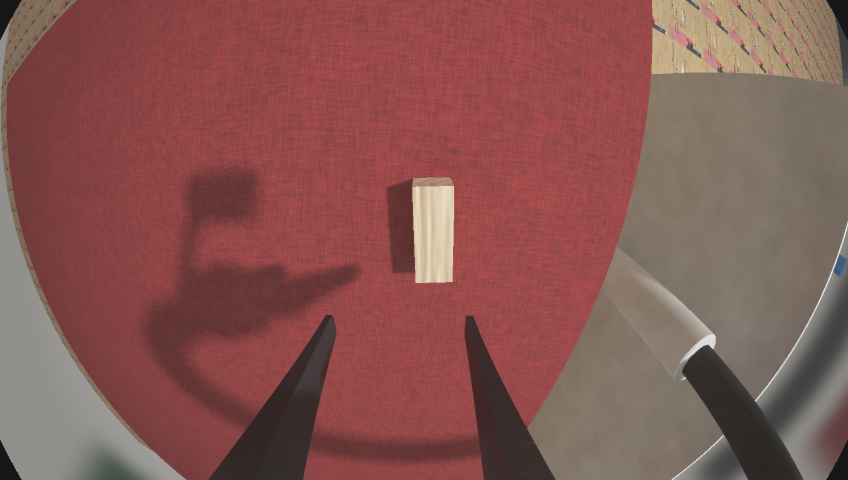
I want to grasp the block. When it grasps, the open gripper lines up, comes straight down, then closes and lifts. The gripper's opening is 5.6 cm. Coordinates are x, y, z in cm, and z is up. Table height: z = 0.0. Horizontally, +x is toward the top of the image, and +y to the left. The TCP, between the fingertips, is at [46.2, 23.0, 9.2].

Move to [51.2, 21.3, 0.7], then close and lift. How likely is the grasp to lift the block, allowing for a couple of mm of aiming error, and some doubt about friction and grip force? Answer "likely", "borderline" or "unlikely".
borderline

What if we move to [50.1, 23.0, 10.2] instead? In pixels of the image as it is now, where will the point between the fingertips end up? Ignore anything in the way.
[391, 249]

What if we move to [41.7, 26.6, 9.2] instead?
[337, 384]
